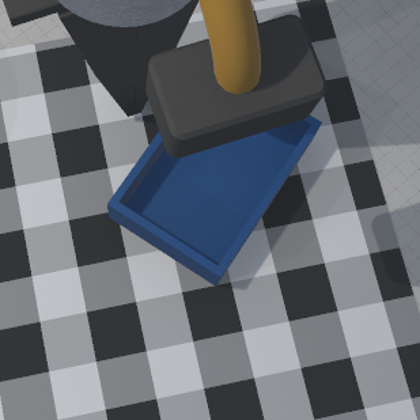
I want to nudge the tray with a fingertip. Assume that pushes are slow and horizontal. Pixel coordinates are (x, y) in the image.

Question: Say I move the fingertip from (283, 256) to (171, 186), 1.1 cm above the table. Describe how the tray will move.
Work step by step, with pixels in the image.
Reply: In the image, it goes mostly left.
The center of mass is at (213, 172).
The push's line passes below the center of mass.
Pushing left, below the center of mass, turns it clockwise.
Answer: It slides, and turns clockwise by about 45° (seen from above).
